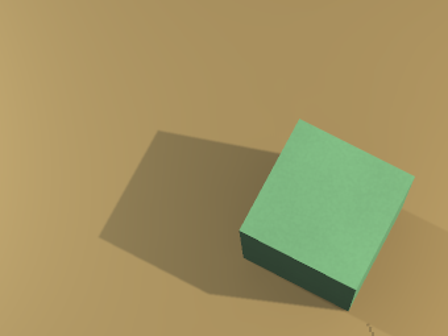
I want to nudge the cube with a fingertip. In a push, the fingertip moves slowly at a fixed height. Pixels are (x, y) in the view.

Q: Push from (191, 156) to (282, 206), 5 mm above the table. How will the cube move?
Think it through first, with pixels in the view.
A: In the view, it goes mostly right.
The center of mass is at (324, 219). Projected to the push's height, it's at (323, 228).
The push's line passes through the center of mass.
Pushing right, through the center of mass, slides it with almost no turn.
Answer: It slides along with almost no turn.
